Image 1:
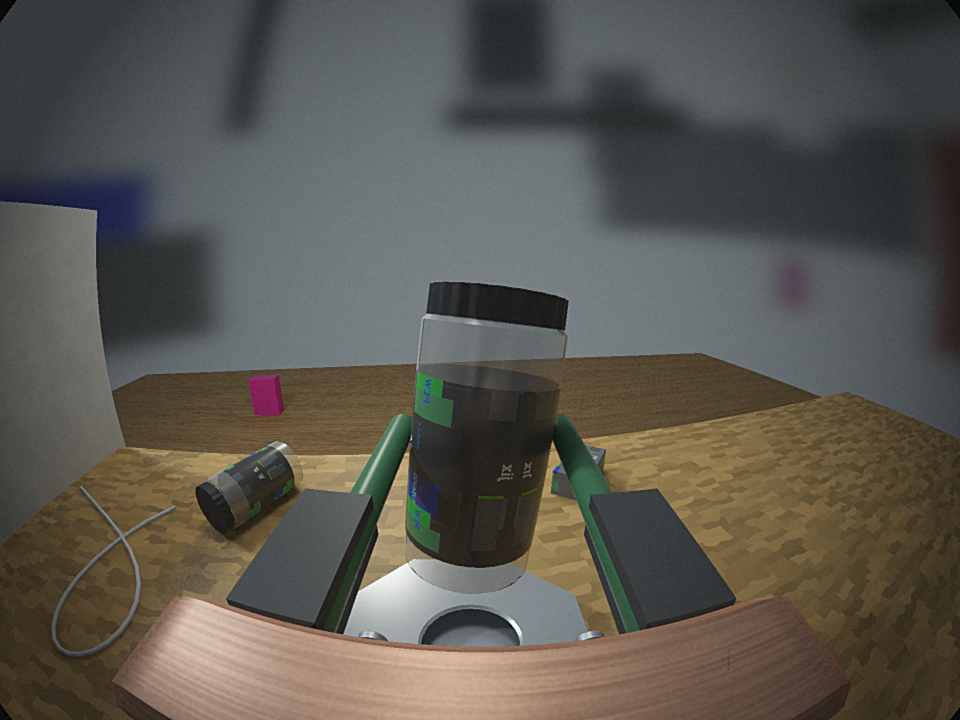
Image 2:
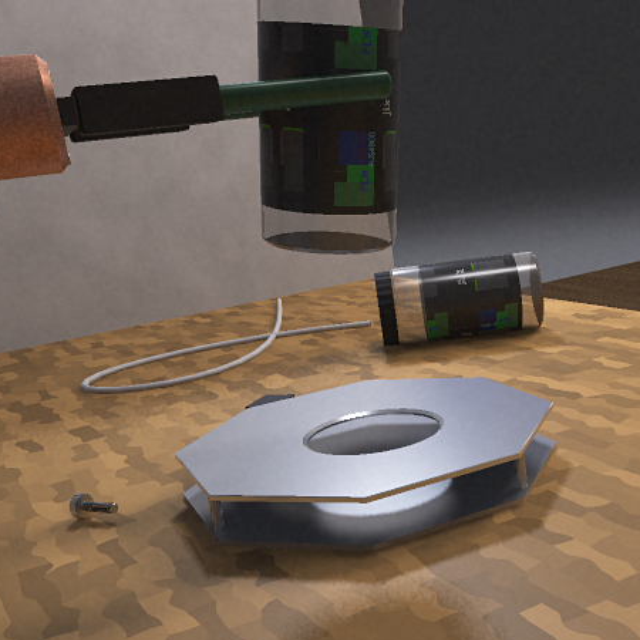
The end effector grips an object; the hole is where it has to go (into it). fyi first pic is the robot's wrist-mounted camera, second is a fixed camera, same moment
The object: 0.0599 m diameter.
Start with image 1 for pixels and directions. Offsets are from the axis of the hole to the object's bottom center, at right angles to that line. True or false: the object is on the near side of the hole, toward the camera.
True
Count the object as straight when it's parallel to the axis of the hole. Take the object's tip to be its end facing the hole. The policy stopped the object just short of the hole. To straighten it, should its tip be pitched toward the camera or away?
Its tip should be pitched away from the camera.
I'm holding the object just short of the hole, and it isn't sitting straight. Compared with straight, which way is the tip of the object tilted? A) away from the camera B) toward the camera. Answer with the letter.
B
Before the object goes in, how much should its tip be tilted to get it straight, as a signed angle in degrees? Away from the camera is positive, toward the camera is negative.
+7.1°
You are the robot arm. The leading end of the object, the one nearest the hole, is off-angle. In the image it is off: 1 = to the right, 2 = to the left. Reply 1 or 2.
2
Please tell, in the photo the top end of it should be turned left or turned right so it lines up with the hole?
left
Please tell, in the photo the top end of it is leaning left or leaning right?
right
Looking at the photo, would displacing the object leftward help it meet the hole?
No
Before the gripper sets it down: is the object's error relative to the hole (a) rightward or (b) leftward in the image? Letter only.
b
